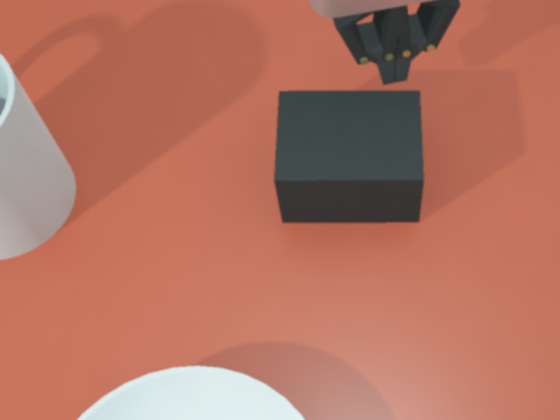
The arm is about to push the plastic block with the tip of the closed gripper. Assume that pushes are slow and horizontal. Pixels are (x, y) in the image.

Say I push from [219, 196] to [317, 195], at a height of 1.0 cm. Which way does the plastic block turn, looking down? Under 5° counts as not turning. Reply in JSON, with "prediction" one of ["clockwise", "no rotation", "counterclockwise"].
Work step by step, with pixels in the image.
In the image, it goes mostly right.
The center of mass is at [350, 157]. Projected to the push's height, it's at [350, 171].
The push's line passes below the center of mass.
Pushing right, below the center of mass, turns it counterclockwise.
Answer: {"prediction": "counterclockwise"}
